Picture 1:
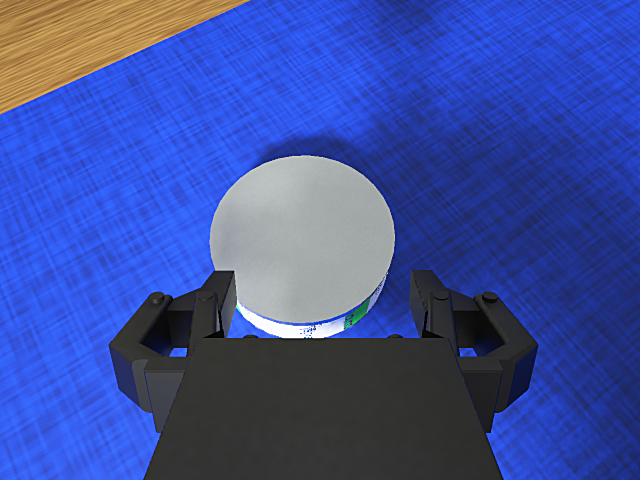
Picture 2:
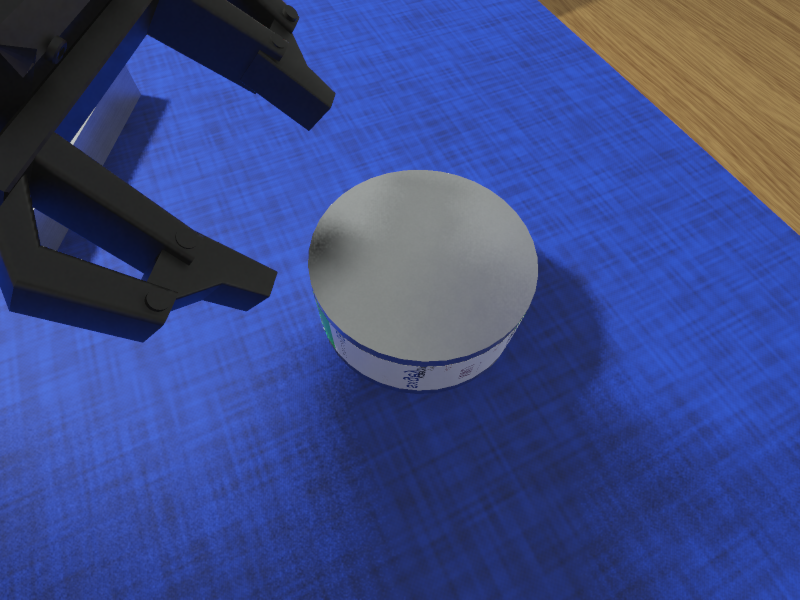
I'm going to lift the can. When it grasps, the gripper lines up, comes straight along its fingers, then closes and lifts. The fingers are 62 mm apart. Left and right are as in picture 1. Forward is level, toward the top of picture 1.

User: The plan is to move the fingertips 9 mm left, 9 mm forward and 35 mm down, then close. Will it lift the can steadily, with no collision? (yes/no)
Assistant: no
